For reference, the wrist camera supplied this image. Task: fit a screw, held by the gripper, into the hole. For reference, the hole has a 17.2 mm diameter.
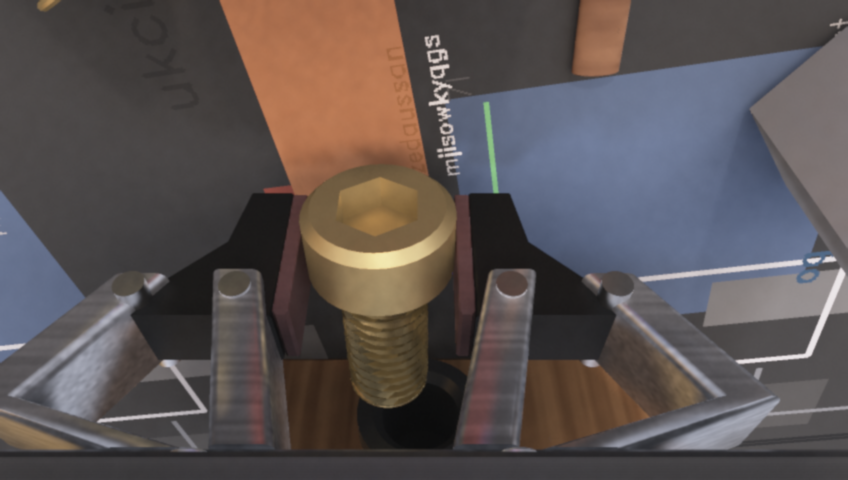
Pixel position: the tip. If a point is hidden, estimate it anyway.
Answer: (389, 376)
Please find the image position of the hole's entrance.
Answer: (420, 409)
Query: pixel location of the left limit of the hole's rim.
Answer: (381, 412)
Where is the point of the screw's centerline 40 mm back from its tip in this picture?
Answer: (379, 232)
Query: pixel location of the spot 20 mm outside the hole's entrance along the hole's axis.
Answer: (419, 355)
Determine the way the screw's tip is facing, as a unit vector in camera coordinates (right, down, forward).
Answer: [0.00, 0.73, 0.68]
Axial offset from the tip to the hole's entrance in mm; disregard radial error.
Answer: 14 mm
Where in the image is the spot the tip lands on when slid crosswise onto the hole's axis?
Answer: (419, 372)
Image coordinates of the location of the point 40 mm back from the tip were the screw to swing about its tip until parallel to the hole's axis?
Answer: (379, 232)
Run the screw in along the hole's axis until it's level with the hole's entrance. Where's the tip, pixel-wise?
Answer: (392, 413)
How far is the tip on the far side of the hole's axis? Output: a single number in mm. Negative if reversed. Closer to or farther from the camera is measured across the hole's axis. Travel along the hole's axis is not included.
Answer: -1
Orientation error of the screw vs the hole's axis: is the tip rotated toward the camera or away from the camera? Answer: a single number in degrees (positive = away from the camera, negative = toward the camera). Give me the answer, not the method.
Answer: 0
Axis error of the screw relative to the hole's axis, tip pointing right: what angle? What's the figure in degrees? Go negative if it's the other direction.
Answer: 0
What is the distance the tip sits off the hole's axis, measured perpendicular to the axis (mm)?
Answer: 6 mm
